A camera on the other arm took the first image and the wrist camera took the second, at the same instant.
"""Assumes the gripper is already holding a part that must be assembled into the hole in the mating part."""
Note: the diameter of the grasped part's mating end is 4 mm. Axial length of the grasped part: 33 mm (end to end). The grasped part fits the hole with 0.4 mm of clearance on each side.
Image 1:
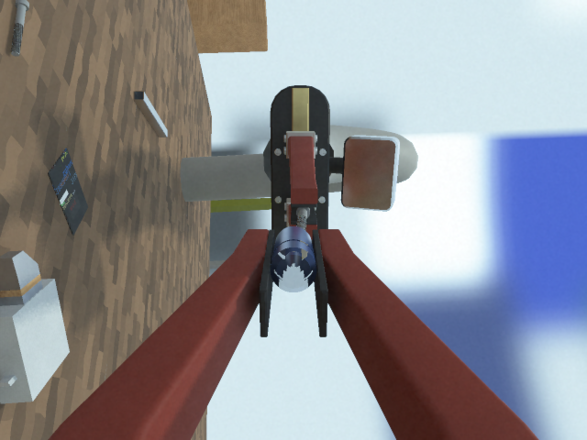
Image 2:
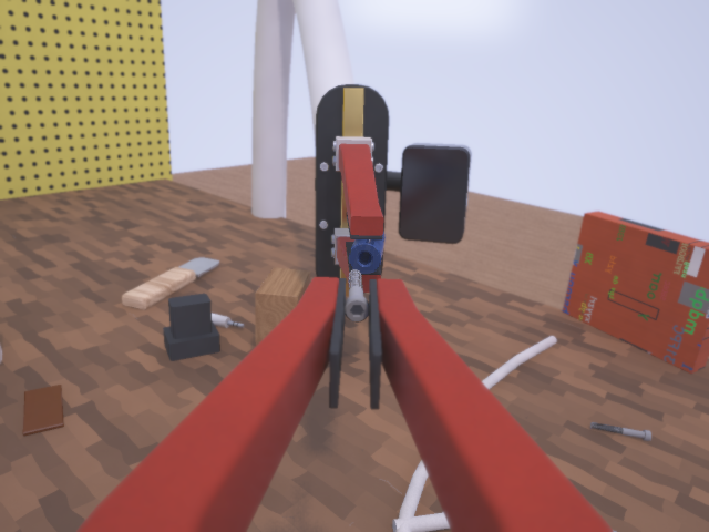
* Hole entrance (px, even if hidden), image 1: [293, 243]
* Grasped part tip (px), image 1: [300, 231]
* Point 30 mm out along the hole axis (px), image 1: [293, 228]
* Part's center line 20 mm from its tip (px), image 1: [302, 218]
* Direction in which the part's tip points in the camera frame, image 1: [-0.06, 0.26, -0.96]
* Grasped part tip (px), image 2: [355, 275]
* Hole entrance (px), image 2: [364, 259]
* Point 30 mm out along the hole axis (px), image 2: [357, 287]
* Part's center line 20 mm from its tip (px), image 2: [356, 295]
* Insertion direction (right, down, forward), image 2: [0.10, -0.29, 0.95]
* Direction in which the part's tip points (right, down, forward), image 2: [-0.01, -0.25, 0.97]
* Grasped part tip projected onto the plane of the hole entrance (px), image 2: [362, 251]
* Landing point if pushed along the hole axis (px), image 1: [301, 246]
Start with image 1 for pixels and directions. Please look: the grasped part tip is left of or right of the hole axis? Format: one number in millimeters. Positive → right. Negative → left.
2.7
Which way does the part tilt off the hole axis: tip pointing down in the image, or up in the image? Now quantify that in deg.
6.4° down
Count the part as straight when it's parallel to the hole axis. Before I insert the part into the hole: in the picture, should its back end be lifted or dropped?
Dropped
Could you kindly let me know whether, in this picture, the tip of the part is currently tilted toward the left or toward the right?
The tip is tilted toward the left.
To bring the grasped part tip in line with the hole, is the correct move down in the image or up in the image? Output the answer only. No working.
Up
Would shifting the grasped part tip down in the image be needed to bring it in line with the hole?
No
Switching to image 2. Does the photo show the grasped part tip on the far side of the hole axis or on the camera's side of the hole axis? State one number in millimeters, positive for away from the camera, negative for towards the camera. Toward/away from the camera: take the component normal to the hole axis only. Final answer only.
-2.4
